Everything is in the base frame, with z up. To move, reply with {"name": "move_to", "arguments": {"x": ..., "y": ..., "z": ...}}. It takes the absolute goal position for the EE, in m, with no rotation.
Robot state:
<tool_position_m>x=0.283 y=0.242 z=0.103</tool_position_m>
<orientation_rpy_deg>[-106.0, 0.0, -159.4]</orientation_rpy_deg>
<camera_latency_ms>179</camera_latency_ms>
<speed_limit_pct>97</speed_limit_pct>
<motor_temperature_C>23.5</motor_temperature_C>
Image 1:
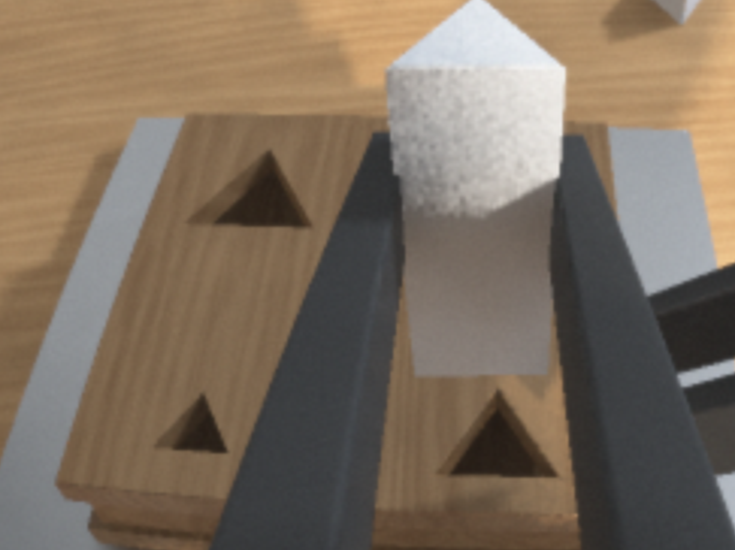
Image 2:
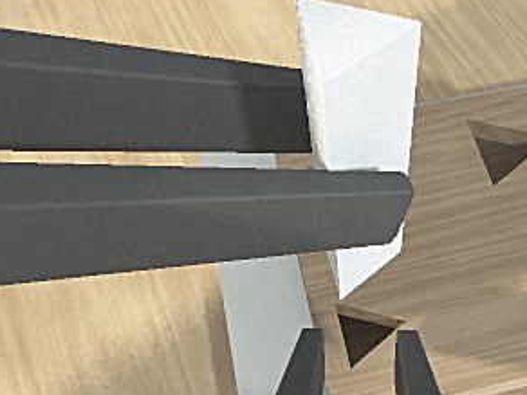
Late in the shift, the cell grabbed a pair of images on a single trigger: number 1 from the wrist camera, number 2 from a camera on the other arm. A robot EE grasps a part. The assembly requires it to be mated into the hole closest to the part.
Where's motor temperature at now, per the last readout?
23.5 C
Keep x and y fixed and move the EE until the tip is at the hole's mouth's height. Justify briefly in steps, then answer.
Now at x=0.283 y=0.242 z=0.103
Move by x=0.000 y=0.000 z=-0.033
x: 0.283 + 0.000 = 0.283
y: 0.242 + 0.000 = 0.242
z: 0.103 - 0.033 = 0.070
=> {"name": "move_to", "arguments": {"x": 0.283, "y": 0.242, "z": 0.070}}
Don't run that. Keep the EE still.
{"name": "move_to", "arguments": {"x": 0.283, "y": 0.242, "z": 0.103}}
